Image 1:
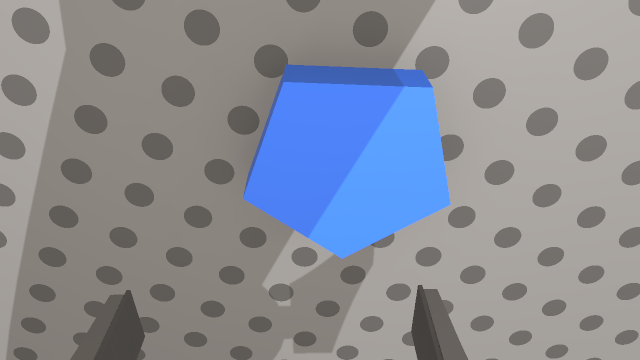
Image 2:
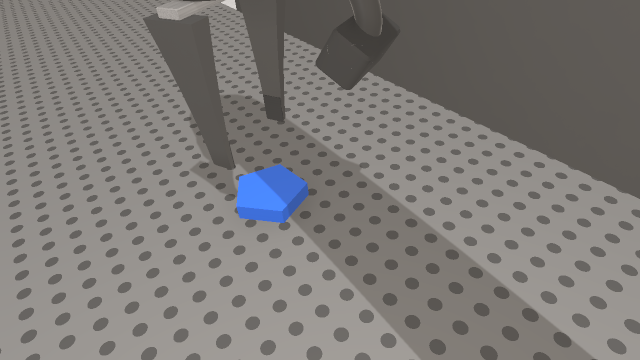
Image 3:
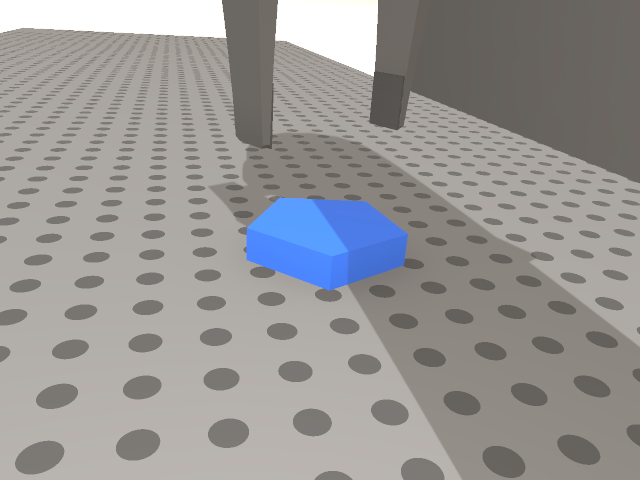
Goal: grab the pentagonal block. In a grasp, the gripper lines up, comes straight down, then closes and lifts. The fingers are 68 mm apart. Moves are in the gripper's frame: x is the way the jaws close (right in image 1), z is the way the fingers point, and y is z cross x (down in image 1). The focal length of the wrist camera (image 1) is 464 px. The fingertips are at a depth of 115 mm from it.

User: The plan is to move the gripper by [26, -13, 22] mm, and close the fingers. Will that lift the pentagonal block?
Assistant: No.
